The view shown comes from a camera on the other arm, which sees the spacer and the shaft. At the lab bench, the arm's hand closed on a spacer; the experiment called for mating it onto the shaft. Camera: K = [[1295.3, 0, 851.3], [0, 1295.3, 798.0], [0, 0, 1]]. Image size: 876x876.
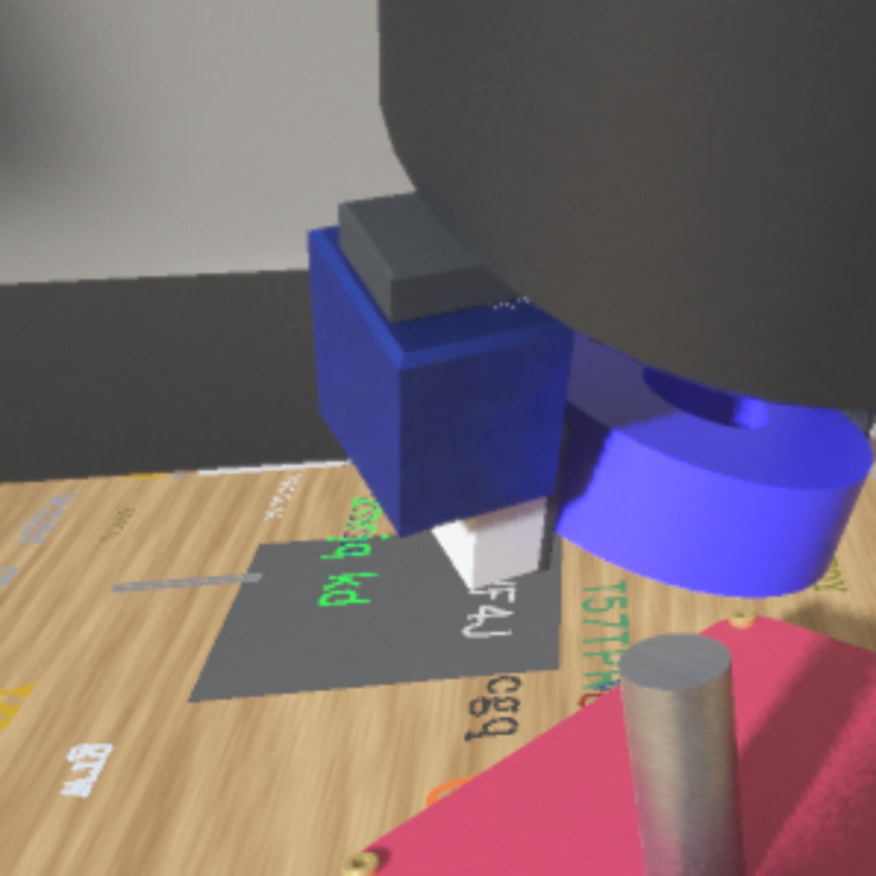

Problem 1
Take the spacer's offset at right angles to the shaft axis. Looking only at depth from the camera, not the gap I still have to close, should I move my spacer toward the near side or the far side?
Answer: Toward the near side.

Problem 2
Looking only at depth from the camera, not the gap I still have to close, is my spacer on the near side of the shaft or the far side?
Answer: It's on the far side.

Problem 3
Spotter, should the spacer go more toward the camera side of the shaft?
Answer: Yes

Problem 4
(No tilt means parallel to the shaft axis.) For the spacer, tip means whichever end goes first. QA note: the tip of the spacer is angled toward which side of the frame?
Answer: Left

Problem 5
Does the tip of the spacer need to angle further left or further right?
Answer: Further right

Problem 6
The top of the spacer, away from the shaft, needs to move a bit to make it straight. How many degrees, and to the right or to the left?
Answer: 22° to the left

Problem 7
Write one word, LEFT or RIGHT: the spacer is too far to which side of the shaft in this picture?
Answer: RIGHT

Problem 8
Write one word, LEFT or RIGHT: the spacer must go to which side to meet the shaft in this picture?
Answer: LEFT
